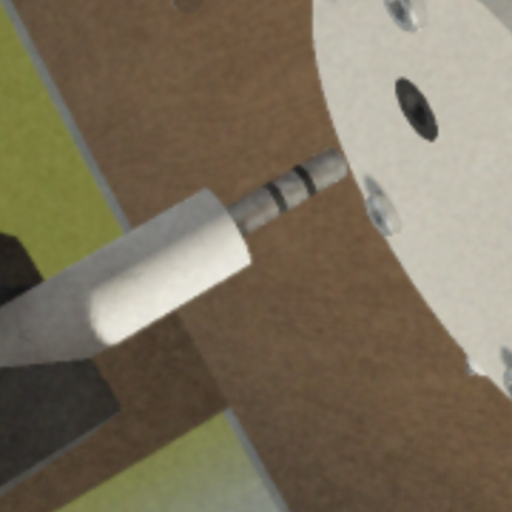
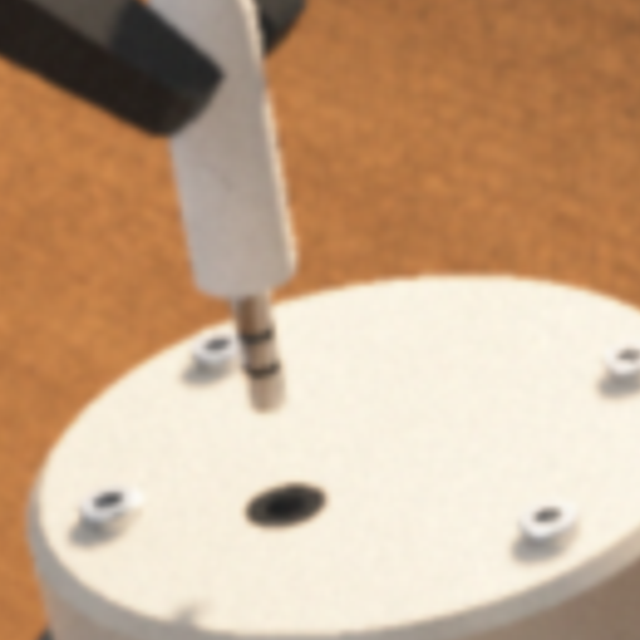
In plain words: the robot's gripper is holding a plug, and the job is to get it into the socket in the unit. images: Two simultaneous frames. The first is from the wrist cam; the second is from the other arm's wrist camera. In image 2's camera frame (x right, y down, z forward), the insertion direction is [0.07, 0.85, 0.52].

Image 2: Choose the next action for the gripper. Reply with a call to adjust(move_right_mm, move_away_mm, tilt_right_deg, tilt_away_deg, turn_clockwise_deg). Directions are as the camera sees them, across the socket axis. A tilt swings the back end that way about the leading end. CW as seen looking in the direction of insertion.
adjust(-0.4, -0.5, -2, 1, 0)
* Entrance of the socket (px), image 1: (416, 109)
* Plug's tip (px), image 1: (340, 159)
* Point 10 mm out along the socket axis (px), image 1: (338, 153)
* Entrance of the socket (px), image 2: (286, 506)
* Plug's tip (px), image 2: (269, 407)
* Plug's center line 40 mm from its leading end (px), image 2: (198, 3)
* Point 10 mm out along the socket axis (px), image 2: (266, 412)
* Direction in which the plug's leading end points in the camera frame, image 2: [0.04, 0.85, 0.53]
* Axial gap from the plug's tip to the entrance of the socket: 10.2 mm
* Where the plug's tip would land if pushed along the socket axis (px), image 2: (289, 502)
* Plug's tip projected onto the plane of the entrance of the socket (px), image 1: (419, 114)
